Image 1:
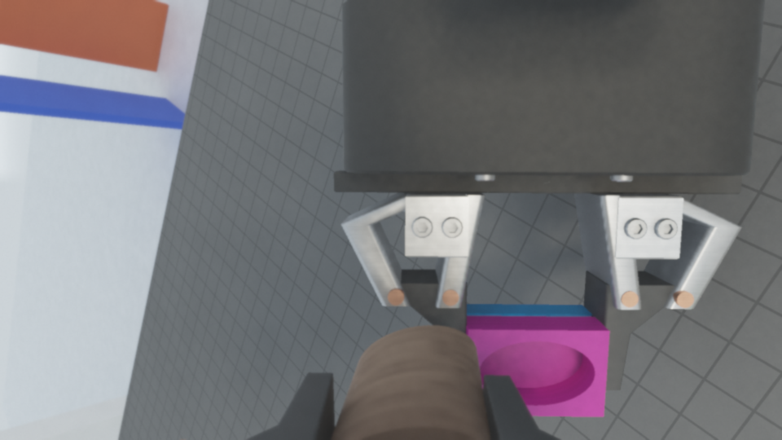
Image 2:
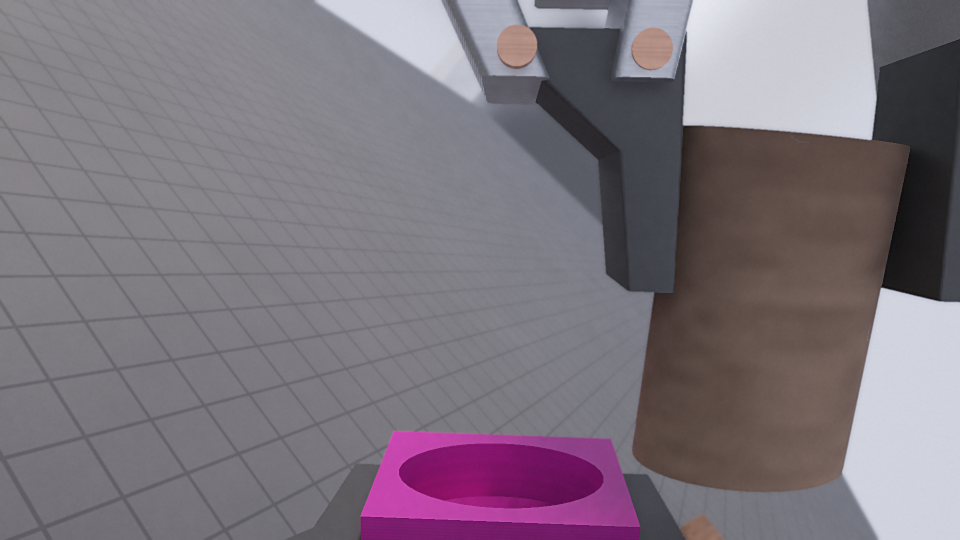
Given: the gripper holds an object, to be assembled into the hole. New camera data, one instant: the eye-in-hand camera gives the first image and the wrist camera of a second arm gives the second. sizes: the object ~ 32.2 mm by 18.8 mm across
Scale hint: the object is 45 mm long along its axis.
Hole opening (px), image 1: (536, 373)
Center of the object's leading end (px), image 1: (416, 361)
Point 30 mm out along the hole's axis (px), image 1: (571, 436)
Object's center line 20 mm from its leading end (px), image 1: (411, 402)
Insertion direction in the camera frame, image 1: [0.02, -0.15, 0.99]
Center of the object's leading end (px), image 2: (738, 455)
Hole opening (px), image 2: (500, 472)
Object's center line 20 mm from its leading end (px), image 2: (761, 320)
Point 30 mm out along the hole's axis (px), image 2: (505, 288)
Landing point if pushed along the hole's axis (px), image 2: (732, 507)
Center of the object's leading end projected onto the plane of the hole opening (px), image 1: (415, 348)
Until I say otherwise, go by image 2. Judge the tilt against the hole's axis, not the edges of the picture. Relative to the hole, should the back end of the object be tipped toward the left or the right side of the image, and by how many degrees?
Toward the left side, 4 degrees
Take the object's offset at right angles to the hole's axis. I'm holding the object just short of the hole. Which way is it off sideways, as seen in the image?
Right.
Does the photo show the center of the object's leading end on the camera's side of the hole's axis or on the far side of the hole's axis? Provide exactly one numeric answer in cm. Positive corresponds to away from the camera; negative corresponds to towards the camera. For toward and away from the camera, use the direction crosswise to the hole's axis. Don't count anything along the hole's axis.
-0.05
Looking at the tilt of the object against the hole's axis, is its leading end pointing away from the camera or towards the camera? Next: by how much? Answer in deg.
2 degrees towards
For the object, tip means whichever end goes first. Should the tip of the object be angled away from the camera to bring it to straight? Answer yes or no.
yes
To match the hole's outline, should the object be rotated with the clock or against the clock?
with
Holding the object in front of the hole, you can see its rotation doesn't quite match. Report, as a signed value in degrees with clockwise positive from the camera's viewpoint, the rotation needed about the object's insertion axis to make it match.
+16 degrees
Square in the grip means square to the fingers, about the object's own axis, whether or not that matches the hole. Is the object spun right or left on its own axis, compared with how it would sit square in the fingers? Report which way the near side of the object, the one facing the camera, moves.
Right
